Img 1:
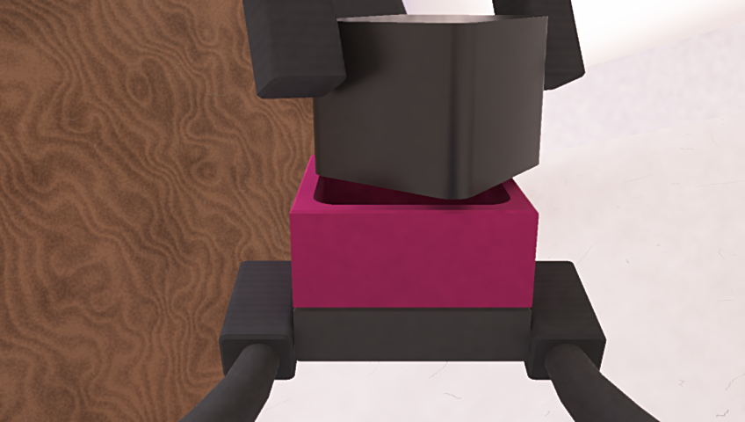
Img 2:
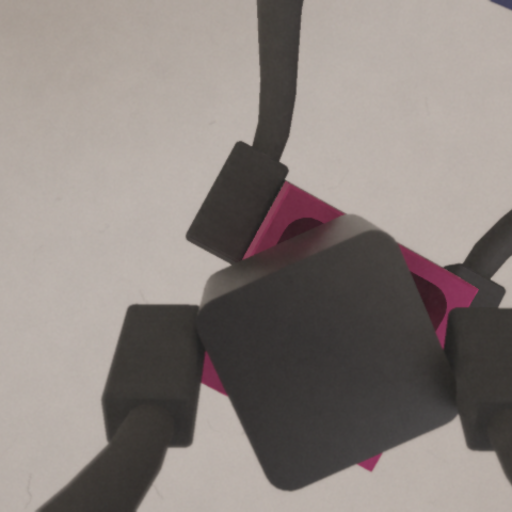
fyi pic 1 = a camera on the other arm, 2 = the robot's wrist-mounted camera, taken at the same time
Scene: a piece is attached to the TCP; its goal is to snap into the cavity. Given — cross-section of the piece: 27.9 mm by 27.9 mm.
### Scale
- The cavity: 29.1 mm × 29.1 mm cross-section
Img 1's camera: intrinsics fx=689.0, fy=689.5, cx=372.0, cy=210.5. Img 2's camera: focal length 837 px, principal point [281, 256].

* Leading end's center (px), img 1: [428, 167]
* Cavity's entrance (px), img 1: [408, 178]
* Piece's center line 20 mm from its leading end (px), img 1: [430, 39]
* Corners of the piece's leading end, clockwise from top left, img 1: [306, 173], [406, 142], [546, 161], [460, 202]
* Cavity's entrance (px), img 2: [331, 332]
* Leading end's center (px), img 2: [315, 324]
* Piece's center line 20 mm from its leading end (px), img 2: [328, 356]
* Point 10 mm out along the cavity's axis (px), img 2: [338, 347]
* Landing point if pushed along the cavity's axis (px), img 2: [314, 321]
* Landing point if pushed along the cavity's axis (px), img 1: [428, 178]
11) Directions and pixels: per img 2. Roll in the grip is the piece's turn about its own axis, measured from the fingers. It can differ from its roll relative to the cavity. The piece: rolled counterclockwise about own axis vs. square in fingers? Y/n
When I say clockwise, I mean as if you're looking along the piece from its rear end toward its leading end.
Yes
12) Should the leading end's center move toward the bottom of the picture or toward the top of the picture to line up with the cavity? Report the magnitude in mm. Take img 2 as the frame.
Down, 1.8 mm
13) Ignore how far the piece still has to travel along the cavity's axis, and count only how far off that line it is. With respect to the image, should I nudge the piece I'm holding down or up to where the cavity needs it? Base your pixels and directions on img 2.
down
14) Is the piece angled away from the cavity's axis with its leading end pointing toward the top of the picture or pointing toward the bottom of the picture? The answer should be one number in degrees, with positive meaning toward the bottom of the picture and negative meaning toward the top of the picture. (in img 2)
0
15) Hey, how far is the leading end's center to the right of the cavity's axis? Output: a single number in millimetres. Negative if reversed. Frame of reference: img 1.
3.3
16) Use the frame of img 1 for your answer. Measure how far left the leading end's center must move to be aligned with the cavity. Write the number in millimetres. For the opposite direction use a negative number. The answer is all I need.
3.3
